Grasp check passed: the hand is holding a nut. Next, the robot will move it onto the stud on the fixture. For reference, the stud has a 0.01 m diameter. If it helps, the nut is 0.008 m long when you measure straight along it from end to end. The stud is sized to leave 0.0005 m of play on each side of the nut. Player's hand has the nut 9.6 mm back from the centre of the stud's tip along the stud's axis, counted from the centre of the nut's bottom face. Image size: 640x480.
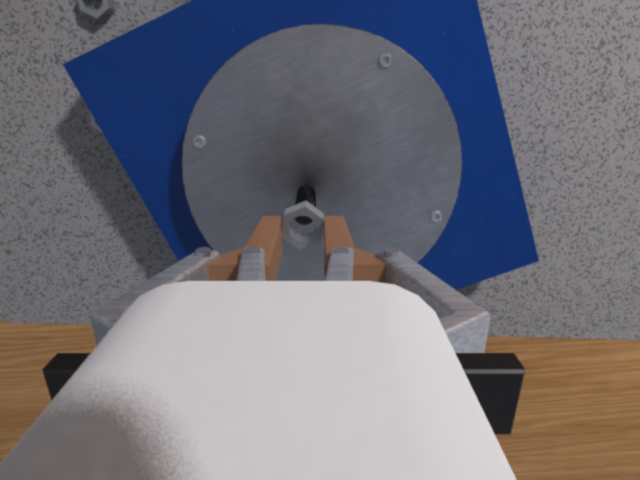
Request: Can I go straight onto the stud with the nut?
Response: Yes. It's lined up and straight, so push it straight on.
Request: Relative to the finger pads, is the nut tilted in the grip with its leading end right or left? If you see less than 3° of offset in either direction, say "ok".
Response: ok
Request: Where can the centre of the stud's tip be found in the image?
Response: [304, 214]
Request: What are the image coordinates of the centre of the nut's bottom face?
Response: [303, 221]
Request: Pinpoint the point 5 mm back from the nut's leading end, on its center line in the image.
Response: [302, 225]
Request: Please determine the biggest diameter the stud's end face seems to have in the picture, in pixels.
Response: 22 px
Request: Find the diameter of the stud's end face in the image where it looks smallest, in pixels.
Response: 21 px
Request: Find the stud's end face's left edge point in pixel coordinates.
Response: [293, 213]
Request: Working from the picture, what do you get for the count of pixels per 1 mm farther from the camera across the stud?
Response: 2.2
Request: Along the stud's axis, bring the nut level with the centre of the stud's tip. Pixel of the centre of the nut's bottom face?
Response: [304, 214]
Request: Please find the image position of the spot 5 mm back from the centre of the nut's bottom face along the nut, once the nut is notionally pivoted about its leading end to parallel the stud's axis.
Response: [302, 225]
